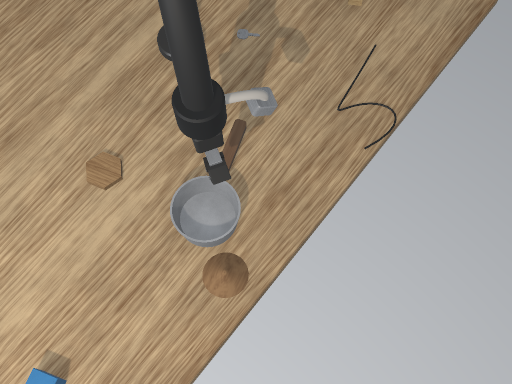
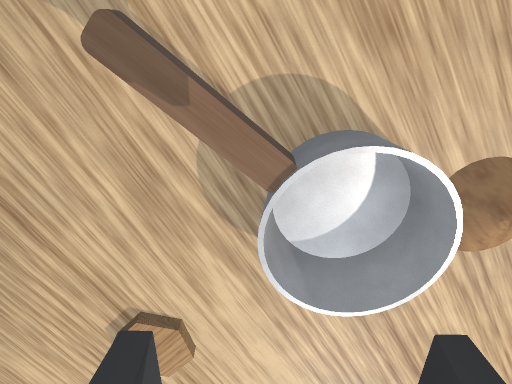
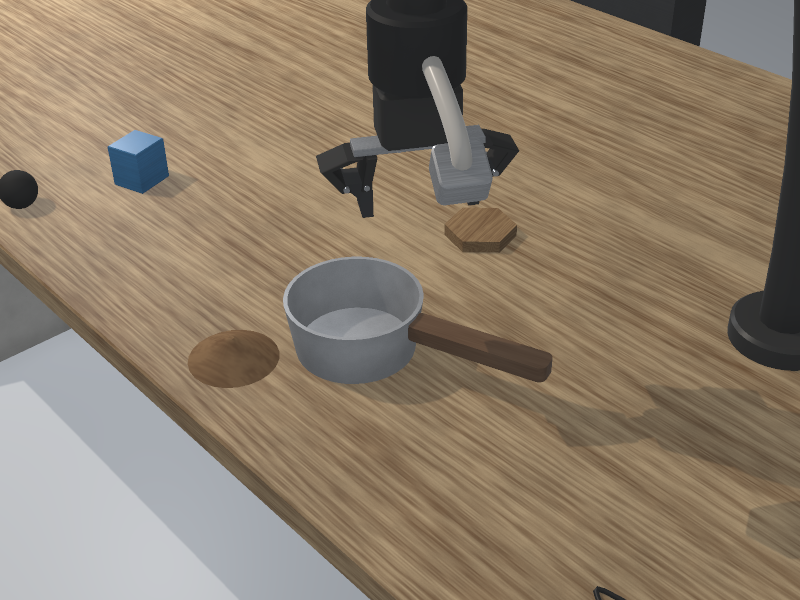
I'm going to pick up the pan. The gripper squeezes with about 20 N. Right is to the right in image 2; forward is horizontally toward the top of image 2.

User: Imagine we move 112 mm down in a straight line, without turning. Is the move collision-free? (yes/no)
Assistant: yes
